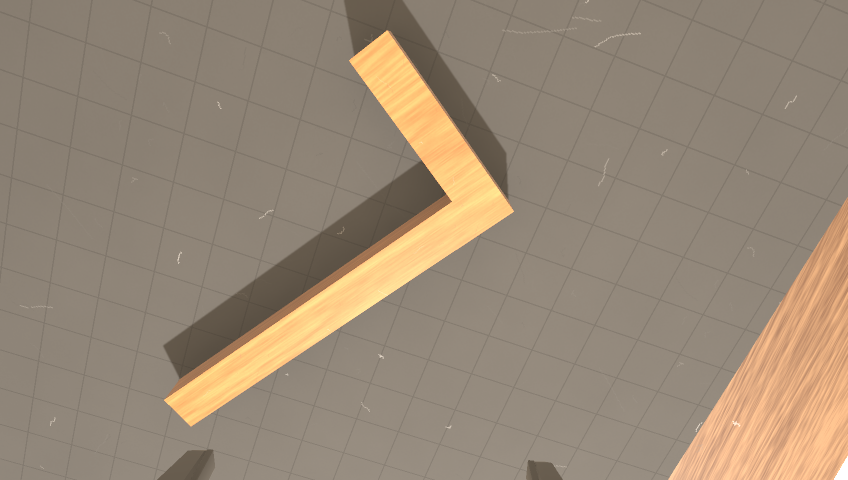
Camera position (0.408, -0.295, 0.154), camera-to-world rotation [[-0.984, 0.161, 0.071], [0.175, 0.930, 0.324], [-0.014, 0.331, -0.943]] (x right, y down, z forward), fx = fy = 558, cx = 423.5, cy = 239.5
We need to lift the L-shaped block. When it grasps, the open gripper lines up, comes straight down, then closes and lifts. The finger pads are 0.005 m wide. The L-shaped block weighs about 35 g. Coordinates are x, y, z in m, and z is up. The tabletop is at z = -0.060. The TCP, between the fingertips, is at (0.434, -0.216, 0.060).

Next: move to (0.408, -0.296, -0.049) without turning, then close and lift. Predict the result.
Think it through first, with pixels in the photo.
Open fingertips: (337, 37) and (526, 43)
Their height above the table: 0.011 m
Way in: clear.
The fingers overlap it by 0.005 m from their tips.
They only catch its edge, so the first finger pushes it aside.
Answer: A finger catches its edge, and pushes it aside.
